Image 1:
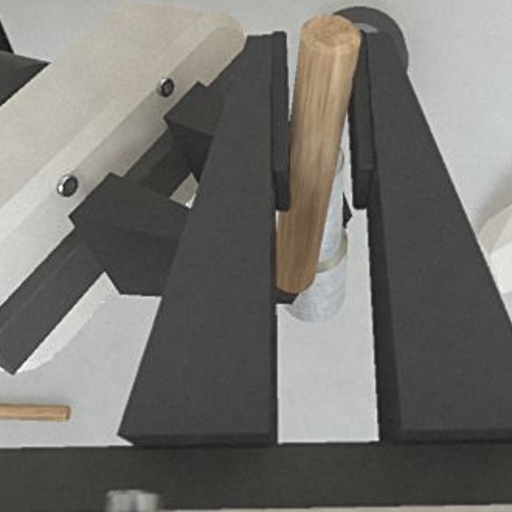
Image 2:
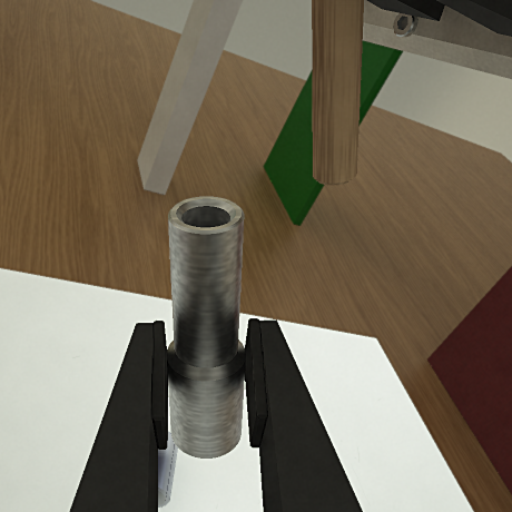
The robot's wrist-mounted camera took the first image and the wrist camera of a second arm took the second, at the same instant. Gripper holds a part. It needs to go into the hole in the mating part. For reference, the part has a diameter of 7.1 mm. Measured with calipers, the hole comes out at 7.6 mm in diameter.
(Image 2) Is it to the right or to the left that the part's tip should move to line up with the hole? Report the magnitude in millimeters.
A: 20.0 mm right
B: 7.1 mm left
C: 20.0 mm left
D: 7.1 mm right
C
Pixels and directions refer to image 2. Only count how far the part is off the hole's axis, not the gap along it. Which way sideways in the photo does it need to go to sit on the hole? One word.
left
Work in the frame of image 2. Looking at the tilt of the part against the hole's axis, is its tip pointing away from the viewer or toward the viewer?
toward
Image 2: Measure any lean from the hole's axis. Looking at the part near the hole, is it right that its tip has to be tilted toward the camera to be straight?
No
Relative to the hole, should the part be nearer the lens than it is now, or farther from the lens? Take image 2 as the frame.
Nearer
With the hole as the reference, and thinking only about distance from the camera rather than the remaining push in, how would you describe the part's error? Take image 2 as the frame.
Further from the camera than the target
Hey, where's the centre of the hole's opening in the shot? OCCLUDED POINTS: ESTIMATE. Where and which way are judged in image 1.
(312, 157)
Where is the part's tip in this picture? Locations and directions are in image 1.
(292, 275)
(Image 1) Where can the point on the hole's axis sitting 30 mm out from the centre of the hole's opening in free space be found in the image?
(311, 41)
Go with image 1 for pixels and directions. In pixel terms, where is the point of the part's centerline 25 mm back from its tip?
(308, 177)
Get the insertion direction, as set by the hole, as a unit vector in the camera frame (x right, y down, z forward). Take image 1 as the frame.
[0.02, 0.70, 0.72]
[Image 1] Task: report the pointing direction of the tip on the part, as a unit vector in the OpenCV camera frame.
[-0.09, 0.74, 0.67]
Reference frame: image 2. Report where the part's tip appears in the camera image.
(334, 178)
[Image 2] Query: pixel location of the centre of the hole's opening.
(206, 212)
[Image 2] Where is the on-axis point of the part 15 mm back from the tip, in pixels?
(336, 84)
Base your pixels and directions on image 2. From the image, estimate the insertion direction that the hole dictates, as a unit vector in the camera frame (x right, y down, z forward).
[0.02, 0.77, 0.64]
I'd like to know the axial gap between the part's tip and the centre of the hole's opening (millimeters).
0.5
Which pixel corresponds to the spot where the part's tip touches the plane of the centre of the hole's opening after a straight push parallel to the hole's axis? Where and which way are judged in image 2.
(334, 181)
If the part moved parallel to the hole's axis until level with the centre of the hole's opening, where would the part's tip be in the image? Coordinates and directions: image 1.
(292, 277)
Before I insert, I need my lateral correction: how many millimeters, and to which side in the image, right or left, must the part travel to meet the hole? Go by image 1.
3.6 mm, right
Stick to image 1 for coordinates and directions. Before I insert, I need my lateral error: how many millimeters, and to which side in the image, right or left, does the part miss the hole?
3.6 mm, left
